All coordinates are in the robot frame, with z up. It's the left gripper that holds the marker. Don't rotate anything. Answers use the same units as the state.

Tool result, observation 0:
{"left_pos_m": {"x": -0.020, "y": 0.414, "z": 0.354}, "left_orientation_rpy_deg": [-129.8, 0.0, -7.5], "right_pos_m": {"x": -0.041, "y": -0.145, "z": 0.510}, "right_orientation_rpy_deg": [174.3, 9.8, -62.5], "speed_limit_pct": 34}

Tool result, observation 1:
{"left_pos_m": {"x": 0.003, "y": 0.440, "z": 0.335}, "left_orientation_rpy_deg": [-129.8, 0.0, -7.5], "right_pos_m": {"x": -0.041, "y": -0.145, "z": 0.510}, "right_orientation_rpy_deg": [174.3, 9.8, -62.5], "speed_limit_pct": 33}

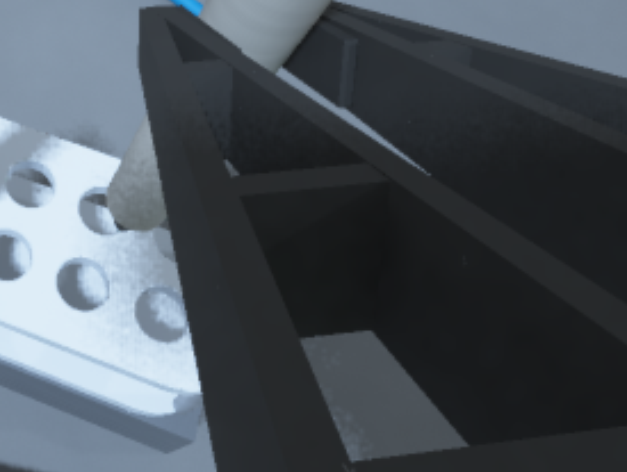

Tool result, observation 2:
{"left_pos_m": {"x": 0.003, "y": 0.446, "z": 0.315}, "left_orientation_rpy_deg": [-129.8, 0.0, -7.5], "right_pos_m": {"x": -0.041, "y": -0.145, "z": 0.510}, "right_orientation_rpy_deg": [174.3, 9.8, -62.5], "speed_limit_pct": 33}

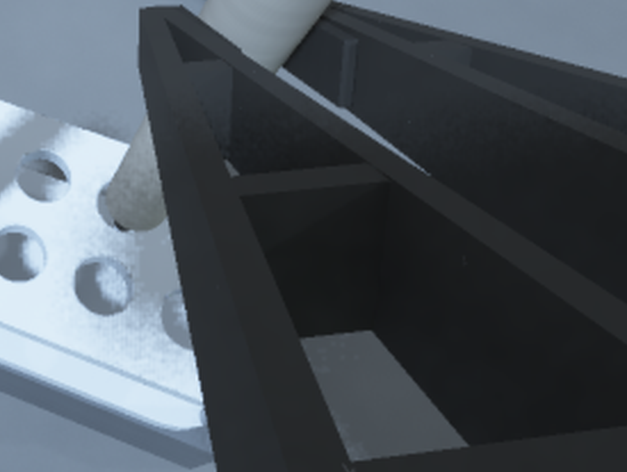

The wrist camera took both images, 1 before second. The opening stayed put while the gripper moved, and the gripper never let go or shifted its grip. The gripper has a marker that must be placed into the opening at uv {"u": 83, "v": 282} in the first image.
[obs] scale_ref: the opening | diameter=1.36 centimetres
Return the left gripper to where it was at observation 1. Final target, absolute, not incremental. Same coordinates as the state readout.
{"x": 0.003, "y": 0.440, "z": 0.335}
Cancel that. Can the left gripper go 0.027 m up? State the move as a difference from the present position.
{"x": 0.000, "y": 0.000, "z": 0.027}
